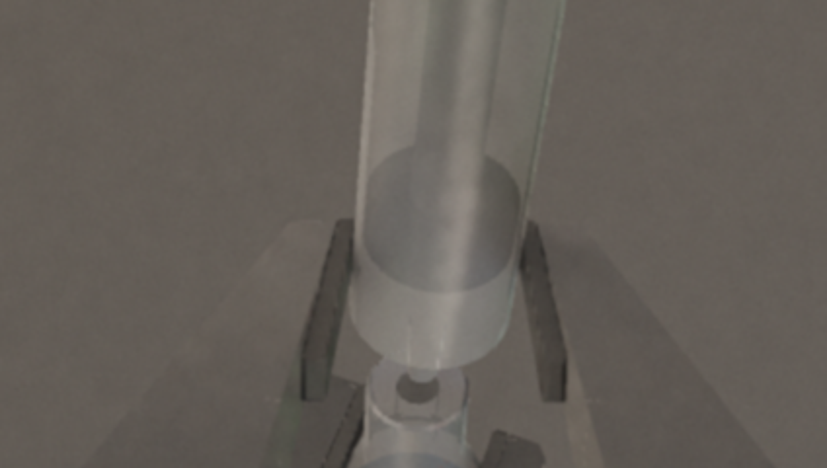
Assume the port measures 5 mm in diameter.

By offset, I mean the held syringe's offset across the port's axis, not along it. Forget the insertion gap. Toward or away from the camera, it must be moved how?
Toward the camera
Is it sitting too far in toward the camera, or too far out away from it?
Too far out away from it
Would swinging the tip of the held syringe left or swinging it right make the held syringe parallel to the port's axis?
right
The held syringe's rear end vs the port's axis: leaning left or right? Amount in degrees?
right, 2°
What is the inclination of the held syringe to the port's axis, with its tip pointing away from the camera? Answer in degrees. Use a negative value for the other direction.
0
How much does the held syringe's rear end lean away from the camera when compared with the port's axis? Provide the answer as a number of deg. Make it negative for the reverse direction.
0
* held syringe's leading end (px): (422, 370)
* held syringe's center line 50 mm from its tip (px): (465, 22)
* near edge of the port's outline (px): (416, 404)
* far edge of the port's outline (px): (419, 369)
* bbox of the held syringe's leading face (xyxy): [407, 359, 436, 382]
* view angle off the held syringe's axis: 39°
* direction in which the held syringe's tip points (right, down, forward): [-0.12, 0.80, 0.59]
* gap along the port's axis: 1 mm
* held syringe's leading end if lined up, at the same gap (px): (418, 381)
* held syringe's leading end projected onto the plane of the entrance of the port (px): (421, 375)
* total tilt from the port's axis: 2°
